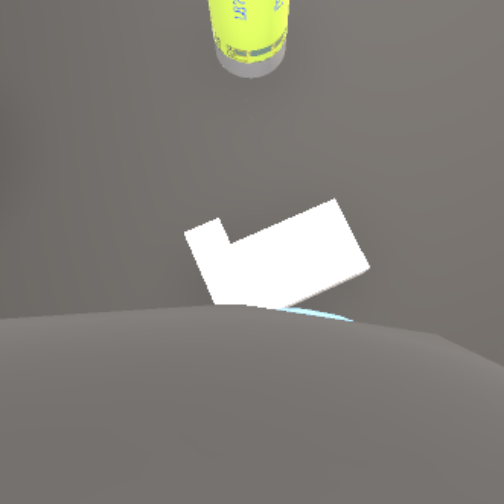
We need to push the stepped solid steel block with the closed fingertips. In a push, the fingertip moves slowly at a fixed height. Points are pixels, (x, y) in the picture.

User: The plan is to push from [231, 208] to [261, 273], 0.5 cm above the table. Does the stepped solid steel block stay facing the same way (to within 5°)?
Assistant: Yes.
